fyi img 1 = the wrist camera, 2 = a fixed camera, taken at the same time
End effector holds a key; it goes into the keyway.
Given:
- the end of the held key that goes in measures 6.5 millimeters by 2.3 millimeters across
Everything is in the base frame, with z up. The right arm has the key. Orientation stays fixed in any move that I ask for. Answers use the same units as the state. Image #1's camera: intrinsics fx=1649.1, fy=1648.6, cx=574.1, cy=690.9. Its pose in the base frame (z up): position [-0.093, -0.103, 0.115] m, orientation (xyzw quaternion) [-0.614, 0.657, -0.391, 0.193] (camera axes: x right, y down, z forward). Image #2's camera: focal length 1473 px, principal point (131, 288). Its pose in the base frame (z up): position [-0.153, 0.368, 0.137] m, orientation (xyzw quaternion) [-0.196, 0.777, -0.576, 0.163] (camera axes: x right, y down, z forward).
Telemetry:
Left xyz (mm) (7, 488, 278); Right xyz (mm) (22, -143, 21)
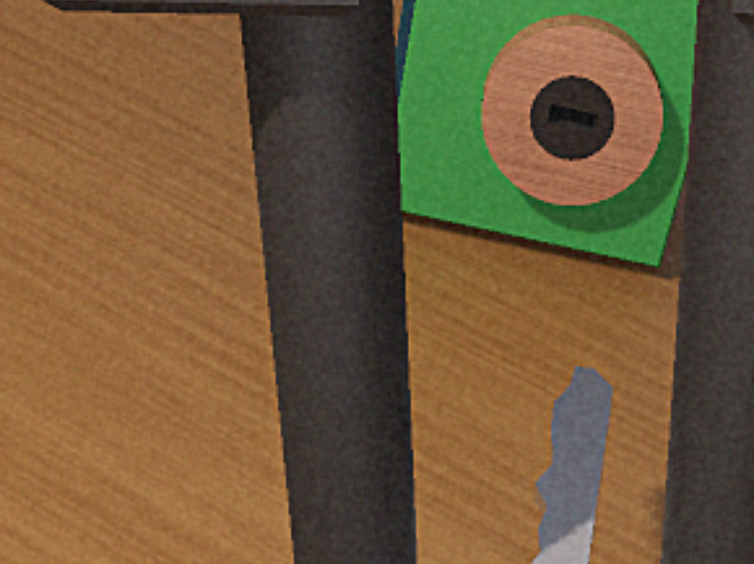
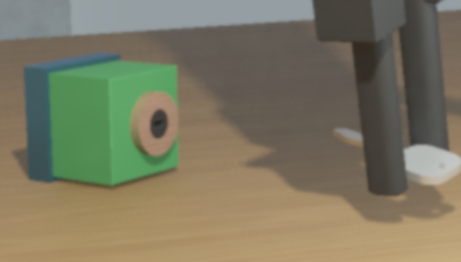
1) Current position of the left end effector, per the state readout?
(7, 488, 278)
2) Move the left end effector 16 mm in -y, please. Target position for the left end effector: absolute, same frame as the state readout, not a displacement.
(7, 472, 278)
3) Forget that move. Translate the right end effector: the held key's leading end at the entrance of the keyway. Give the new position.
(106, -158, 16)
